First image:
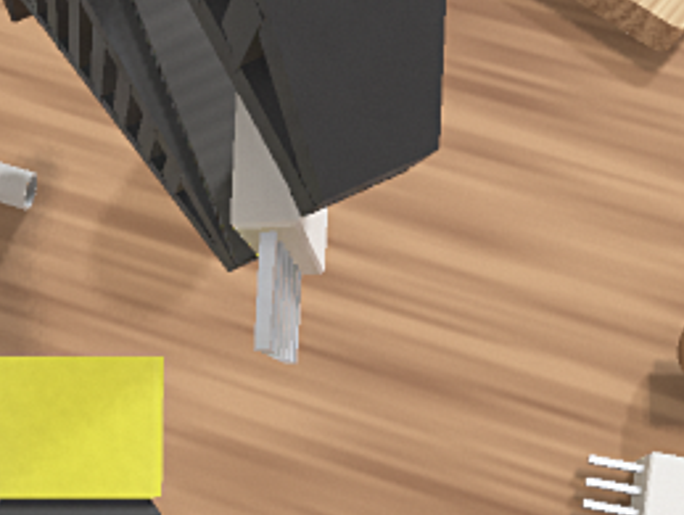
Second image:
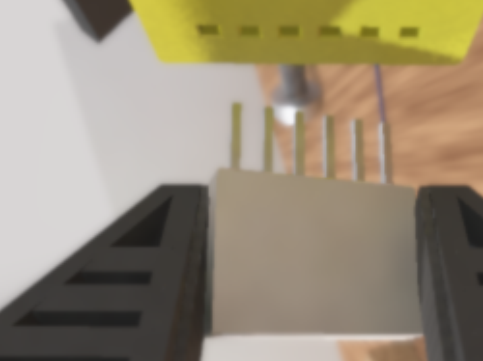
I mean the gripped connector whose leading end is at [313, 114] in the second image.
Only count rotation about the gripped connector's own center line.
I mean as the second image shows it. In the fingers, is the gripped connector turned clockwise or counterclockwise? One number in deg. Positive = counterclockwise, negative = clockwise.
-20
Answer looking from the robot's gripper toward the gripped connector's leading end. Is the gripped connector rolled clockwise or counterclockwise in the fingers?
clockwise
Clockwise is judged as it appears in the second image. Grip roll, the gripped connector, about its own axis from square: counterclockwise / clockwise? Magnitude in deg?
clockwise, 20°
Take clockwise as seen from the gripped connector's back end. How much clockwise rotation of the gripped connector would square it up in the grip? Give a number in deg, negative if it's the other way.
-20
